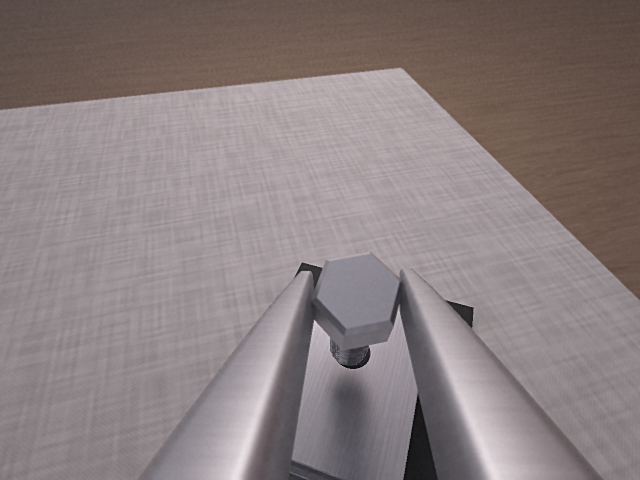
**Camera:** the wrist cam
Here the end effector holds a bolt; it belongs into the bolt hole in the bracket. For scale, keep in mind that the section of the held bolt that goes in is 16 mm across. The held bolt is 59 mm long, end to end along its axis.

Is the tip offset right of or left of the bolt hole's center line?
Left

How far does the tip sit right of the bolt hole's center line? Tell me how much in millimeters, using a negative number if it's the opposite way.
-1.7

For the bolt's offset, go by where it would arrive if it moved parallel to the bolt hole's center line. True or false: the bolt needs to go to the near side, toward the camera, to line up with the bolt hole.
False

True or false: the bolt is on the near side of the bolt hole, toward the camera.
True

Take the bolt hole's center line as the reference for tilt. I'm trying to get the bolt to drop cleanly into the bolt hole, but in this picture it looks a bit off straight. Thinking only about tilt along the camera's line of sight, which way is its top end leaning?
Toward the camera

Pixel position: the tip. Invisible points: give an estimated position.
(348, 347)

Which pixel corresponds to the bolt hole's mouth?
(352, 351)

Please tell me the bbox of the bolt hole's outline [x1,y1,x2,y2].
[333, 335, 370, 368]

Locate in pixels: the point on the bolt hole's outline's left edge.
(333, 348)

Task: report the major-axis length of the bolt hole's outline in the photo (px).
37 px

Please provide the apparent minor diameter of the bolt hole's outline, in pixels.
33 px

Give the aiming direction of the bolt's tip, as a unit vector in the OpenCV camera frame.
[0.01, 0.52, 0.86]

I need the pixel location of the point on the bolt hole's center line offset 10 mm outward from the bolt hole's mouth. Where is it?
(353, 339)

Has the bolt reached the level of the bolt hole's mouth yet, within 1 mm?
No

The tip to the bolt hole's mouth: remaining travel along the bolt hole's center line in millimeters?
9.5 mm

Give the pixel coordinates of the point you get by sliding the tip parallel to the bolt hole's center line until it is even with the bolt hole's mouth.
(347, 358)

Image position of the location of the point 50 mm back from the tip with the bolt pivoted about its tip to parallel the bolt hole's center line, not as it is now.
(358, 268)
